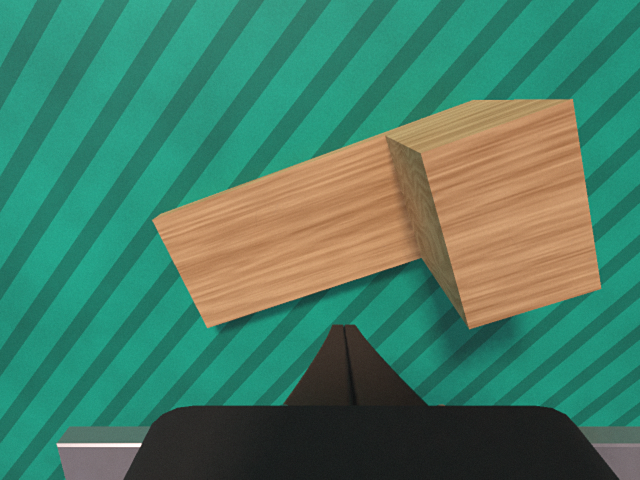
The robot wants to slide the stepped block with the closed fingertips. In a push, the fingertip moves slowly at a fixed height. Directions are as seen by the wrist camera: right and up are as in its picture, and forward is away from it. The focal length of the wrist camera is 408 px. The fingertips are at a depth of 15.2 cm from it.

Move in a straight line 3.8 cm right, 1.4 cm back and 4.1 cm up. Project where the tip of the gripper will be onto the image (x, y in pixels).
[457, 222]

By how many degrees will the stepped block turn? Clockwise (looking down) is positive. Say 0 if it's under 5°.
-19
